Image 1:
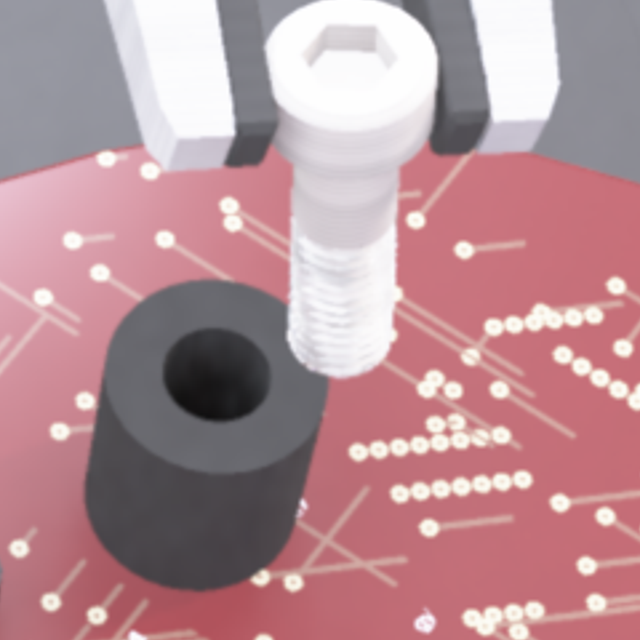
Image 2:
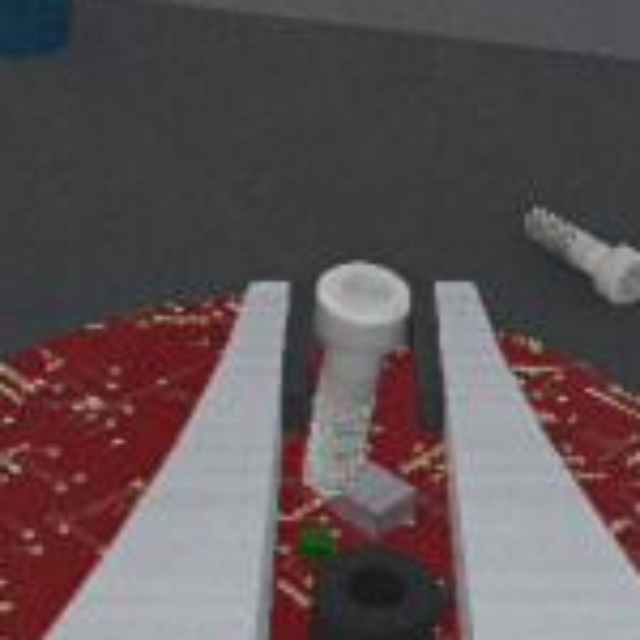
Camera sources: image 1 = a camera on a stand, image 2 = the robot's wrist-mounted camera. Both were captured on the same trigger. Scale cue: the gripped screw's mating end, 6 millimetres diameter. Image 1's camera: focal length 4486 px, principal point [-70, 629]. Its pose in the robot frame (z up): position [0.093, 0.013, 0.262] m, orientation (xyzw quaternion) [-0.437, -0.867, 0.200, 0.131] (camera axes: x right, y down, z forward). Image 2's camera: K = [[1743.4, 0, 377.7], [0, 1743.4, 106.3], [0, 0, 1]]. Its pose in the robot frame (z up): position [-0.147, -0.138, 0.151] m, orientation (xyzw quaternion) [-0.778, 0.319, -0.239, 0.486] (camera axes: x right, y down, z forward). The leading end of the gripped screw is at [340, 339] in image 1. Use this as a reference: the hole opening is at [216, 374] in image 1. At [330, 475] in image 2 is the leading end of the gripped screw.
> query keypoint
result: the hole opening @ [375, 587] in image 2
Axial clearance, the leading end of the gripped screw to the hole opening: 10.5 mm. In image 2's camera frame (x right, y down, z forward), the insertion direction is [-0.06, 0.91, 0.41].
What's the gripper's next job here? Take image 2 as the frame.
Swing the gripped screw's back end 5 deg to the left and 7 deg further from the camera, pivoting on its lower end. Move the gripped screw 5.6 mm to the right and 4.2 mm nearer to the camera. Then push it straight in.
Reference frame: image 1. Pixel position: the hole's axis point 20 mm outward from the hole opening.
[255, 193]
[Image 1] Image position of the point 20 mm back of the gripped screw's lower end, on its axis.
[347, 114]
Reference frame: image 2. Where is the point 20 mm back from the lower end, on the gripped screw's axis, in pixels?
[358, 326]
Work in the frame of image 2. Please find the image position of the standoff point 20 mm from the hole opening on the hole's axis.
[388, 427]
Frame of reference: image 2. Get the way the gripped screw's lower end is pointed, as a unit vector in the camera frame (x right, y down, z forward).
[-0.15, 0.84, 0.52]
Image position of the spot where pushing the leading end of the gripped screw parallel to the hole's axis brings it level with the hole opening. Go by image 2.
[325, 557]
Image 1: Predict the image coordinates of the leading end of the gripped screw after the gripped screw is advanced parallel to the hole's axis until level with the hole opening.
[317, 430]
